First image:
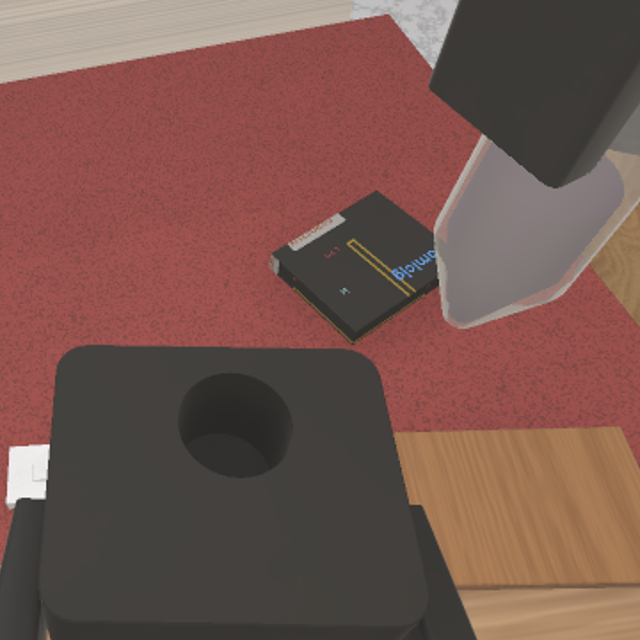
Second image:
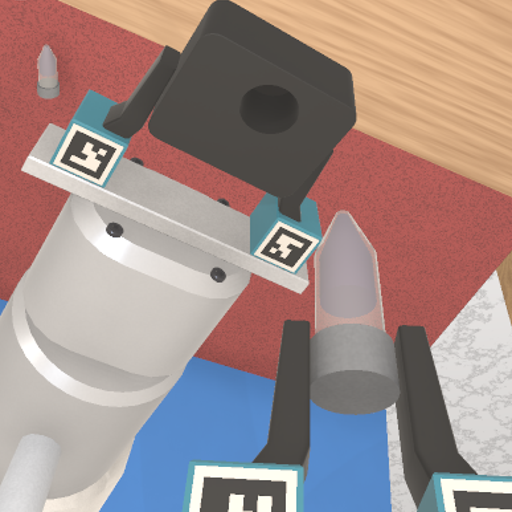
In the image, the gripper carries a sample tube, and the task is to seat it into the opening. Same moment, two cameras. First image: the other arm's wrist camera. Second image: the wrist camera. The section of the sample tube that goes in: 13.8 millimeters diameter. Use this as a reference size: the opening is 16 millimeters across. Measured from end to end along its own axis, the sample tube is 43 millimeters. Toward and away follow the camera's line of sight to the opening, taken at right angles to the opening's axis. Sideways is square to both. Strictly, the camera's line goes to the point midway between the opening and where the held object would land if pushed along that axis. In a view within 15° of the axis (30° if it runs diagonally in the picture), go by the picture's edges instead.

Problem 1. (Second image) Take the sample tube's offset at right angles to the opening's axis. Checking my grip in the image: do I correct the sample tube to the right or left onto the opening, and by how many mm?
Left, 18.9 mm

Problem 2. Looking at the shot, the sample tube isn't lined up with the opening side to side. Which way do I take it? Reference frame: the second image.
Left

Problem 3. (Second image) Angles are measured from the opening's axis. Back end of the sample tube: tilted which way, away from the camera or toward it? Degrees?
Away from the camera, 3°

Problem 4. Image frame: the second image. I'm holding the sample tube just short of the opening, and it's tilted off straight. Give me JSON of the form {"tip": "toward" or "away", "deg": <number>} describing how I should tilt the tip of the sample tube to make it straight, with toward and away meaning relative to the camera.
{"tip": "away", "deg": 3}

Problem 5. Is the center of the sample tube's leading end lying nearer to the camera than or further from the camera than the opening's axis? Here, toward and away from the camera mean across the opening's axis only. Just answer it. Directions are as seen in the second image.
further

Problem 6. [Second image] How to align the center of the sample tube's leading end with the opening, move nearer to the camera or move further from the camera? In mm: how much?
nearer, 12.0 mm

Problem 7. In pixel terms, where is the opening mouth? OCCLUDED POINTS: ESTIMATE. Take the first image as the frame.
(235, 422)

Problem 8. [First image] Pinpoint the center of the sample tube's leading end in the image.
(458, 315)

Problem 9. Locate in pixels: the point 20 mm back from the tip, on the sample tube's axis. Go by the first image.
(536, 198)

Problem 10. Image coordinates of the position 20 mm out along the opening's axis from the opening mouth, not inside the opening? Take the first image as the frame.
(253, 342)

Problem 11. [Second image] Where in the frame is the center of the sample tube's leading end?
(342, 215)

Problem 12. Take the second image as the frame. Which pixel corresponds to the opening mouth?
(269, 110)

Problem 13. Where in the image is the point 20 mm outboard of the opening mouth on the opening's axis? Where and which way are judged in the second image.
(264, 158)

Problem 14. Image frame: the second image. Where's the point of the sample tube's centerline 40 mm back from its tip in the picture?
(352, 378)

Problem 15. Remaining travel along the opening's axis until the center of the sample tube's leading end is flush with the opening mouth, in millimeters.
26.0 mm

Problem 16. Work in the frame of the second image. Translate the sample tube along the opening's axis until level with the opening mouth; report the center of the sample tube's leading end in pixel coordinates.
(338, 147)

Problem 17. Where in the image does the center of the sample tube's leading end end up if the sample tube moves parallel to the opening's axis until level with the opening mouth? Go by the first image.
(397, 425)

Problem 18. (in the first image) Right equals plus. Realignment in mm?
-20.0 mm
